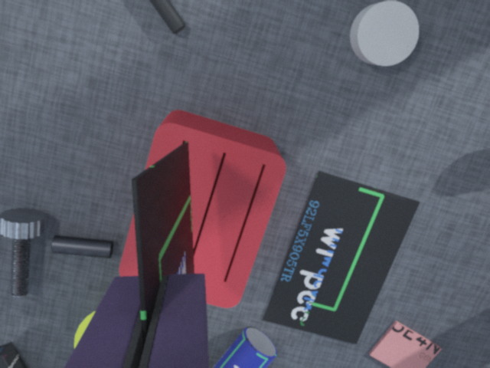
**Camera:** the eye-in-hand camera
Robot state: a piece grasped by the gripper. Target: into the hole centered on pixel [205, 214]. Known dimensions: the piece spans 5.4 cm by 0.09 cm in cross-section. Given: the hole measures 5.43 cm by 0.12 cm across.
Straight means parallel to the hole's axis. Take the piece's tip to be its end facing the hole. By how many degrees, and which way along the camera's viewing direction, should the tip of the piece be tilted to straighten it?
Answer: 7° toward the camera
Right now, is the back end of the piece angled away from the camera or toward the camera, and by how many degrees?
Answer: Toward the camera, 7 degrees
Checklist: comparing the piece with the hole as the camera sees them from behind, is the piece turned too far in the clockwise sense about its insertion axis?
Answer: No
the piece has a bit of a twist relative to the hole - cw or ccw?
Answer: ccw
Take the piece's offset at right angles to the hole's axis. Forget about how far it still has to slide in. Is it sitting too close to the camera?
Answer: Yes
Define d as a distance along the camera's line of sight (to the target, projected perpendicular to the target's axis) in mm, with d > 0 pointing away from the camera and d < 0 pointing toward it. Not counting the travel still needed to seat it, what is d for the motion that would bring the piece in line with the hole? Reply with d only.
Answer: 6.9
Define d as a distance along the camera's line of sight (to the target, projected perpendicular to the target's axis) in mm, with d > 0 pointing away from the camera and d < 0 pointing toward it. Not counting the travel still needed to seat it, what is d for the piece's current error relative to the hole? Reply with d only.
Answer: -6.9
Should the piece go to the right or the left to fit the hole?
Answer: It should go to the right.
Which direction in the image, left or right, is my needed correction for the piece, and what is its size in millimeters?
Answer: Right, 5.5 mm
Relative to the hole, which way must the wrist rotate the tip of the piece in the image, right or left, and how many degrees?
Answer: Left, 3 degrees
